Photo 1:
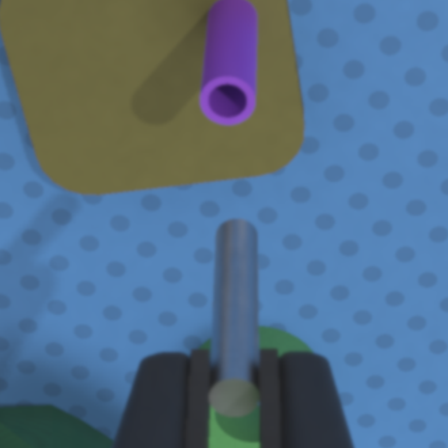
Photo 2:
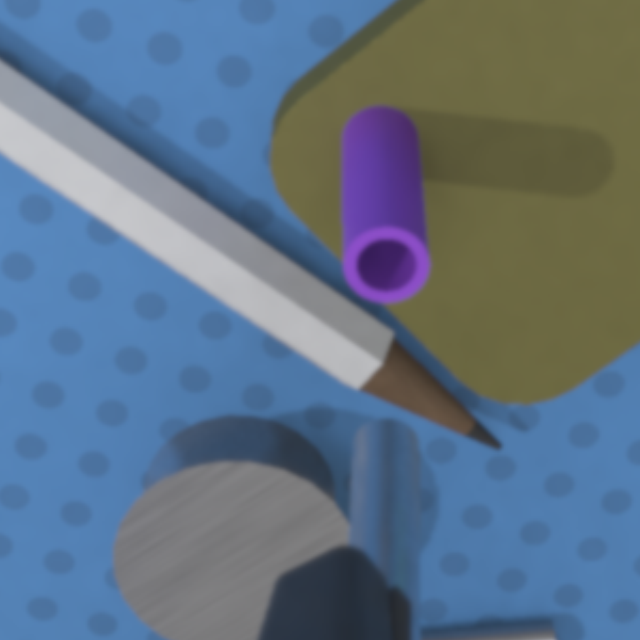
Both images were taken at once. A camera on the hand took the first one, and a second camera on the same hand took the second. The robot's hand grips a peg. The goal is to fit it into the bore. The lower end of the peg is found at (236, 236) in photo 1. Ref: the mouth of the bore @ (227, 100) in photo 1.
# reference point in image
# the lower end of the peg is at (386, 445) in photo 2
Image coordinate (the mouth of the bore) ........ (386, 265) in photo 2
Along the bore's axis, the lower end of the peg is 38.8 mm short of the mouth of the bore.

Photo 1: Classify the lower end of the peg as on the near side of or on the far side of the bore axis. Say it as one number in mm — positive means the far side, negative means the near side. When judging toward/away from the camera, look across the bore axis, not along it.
0
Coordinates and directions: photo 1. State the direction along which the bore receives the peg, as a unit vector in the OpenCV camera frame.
[0.00, -0.55, 0.84]
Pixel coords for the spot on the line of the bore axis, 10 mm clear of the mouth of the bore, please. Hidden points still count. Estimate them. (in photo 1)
(225, 131)
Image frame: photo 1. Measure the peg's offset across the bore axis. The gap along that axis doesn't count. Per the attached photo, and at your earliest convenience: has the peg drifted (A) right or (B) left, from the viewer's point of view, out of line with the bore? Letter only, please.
A
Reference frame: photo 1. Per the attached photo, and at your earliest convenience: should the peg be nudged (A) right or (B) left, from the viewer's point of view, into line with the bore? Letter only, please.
B
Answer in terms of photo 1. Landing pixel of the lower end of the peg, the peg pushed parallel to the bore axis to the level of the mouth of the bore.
(242, 103)
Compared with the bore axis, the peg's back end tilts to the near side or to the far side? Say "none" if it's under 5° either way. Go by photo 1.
none
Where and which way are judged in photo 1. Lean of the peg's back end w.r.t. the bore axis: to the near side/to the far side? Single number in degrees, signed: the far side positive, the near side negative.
-2
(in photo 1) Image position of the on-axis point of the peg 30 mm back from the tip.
(234, 369)
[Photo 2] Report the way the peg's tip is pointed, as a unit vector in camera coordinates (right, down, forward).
[-0.02, -0.52, 0.85]
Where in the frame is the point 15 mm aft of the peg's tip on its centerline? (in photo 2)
(384, 543)
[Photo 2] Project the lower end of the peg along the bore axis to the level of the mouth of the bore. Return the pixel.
(377, 246)
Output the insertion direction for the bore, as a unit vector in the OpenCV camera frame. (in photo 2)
[-0.06, -0.52, 0.85]
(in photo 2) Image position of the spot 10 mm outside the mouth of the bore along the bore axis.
(388, 311)
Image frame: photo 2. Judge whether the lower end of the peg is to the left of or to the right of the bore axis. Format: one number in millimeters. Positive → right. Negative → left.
-1
